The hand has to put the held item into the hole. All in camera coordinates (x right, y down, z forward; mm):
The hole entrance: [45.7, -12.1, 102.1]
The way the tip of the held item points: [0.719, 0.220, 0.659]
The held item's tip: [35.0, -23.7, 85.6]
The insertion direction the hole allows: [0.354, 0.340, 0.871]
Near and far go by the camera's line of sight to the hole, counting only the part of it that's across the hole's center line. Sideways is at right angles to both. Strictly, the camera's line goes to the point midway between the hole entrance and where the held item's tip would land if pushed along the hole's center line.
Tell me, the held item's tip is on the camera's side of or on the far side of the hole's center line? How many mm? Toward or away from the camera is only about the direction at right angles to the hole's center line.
4.2 mm to the far side
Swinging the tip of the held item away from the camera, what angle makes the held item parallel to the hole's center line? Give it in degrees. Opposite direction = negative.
-7
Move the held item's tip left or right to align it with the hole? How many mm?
4.0 mm right
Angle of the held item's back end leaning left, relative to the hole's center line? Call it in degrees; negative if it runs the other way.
24
